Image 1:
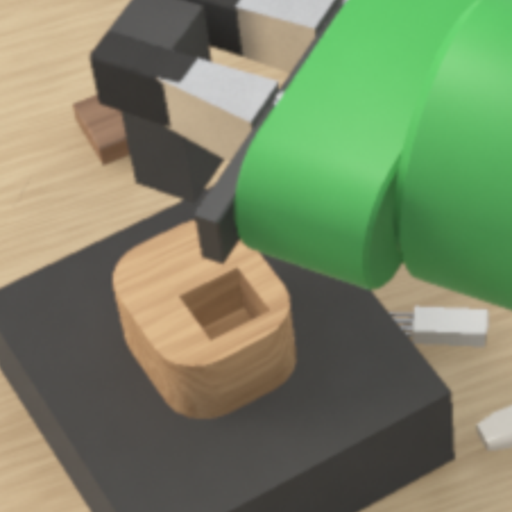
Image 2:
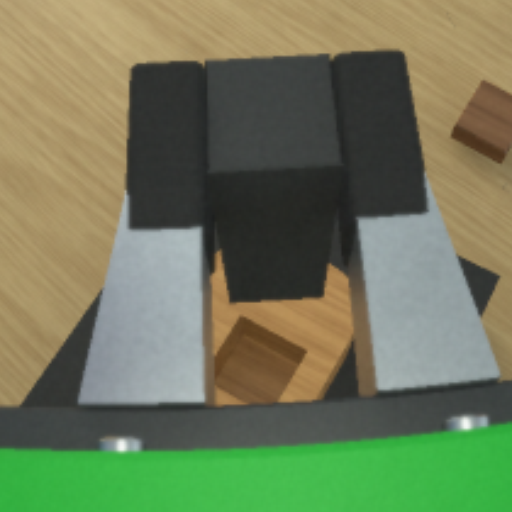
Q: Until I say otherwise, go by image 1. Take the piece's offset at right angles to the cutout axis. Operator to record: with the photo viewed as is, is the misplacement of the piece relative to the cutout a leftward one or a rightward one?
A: Leftward

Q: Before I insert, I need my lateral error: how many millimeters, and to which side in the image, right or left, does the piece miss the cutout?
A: 4.9 mm, left

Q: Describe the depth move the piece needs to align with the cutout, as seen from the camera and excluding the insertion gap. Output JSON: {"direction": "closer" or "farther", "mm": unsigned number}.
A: {"direction": "closer", "mm": 9.8}

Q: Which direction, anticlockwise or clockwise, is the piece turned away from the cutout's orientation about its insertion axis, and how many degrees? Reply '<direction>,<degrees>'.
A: anticlockwise,33

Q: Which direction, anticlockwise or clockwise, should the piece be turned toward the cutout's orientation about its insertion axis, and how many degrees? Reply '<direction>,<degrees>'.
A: clockwise,33
